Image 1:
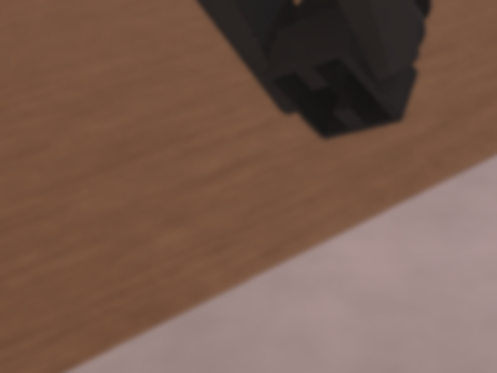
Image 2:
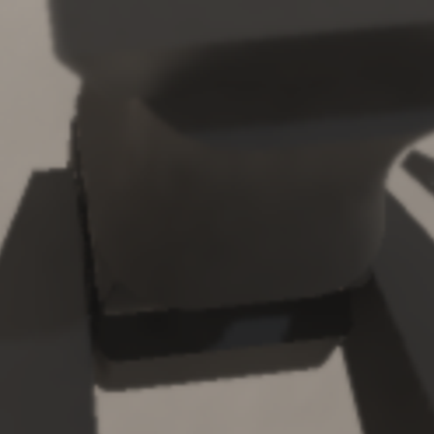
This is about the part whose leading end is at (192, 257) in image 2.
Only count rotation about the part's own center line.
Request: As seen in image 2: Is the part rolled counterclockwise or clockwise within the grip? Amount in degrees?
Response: counterclockwise, 5°

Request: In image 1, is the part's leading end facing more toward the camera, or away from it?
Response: toward
